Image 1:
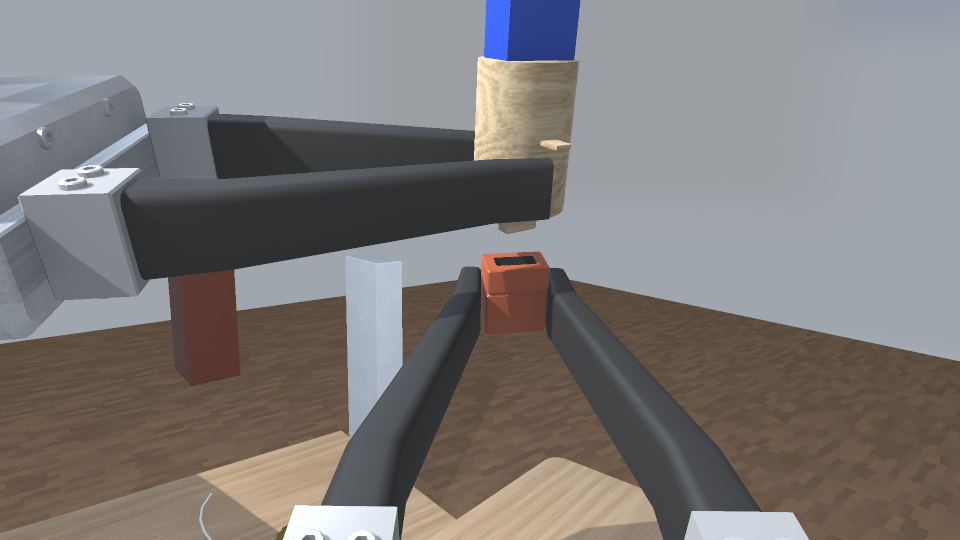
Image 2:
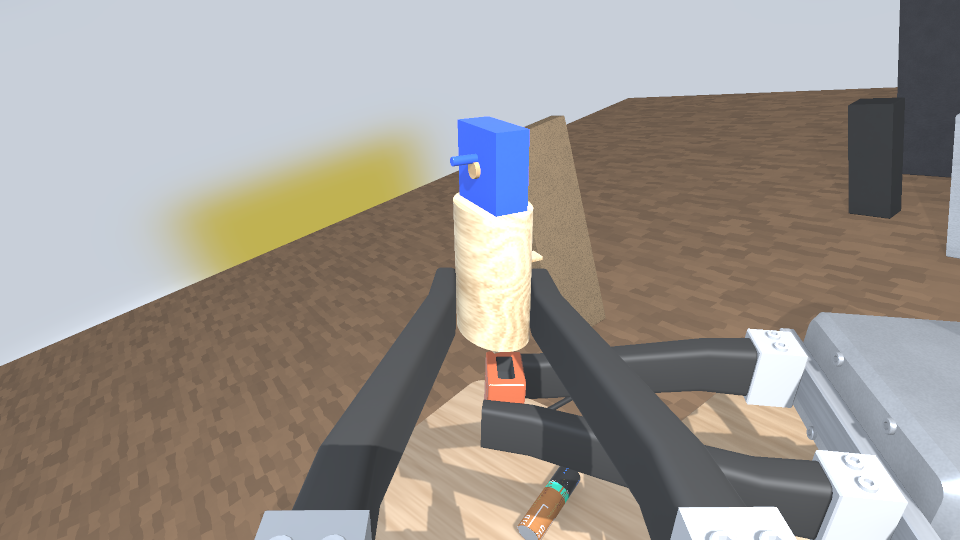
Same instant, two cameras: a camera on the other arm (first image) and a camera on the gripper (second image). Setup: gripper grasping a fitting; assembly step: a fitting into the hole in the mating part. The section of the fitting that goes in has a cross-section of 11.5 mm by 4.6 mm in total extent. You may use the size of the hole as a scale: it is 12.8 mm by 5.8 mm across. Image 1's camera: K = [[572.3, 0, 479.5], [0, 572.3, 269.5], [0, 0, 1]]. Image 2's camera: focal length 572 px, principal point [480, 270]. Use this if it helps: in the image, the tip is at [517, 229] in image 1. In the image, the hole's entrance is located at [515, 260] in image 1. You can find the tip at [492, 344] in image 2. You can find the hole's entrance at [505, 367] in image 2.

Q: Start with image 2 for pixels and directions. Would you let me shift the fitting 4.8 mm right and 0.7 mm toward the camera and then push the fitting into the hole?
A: No. Swing the fitting's rear end 2 degrees right, pivoting on its tip. Twist it 26 degrees clockwise, as seen from its rear end. Then make that move, and guide it straight in.
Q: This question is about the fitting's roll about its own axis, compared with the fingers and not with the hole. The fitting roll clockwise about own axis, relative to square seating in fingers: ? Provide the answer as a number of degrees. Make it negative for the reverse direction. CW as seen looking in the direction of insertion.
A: -26
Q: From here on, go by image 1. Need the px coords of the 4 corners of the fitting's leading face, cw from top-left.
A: [498, 229], [526, 224], [535, 228], [507, 234]
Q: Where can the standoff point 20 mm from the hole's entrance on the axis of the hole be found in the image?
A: [518, 199]
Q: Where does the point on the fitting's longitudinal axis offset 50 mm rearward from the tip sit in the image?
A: [529, 57]
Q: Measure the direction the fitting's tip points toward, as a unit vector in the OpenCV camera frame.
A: [-0.04, 0.91, 0.42]
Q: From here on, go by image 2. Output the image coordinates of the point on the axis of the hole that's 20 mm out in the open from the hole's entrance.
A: [508, 316]
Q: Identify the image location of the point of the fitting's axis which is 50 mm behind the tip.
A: [492, 201]
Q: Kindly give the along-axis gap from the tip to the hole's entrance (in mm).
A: 8.6 mm
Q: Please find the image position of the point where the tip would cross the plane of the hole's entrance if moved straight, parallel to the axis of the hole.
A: [491, 365]
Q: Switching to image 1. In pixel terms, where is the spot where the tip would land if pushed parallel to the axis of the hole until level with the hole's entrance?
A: [515, 254]
